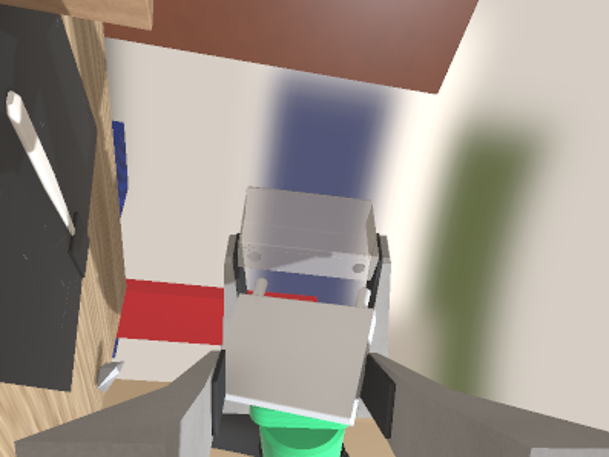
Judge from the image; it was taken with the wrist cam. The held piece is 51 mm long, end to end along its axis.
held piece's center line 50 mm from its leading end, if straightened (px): (310, 394)
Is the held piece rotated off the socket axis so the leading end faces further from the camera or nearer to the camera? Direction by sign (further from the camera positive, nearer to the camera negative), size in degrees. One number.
-16
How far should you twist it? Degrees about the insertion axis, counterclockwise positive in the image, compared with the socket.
-18
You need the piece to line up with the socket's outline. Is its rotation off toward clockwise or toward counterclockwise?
It's off toward counterclockwise.
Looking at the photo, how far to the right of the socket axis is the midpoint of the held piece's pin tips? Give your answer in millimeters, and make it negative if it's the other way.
2.1
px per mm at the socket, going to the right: 2.5
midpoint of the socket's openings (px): (306, 262)
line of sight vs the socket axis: 43°
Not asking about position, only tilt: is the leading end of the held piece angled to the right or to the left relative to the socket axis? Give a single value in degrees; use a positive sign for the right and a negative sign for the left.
13
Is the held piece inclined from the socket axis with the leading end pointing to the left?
no
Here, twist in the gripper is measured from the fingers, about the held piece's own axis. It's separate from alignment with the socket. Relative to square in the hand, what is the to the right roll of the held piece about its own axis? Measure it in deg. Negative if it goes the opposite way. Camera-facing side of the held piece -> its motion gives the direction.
-18
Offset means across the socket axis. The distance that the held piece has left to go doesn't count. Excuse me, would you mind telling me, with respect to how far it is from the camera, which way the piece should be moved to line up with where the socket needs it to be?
Nearer the camera
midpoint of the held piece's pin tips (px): (311, 284)
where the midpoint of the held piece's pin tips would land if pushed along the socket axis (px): (311, 269)
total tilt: 20°
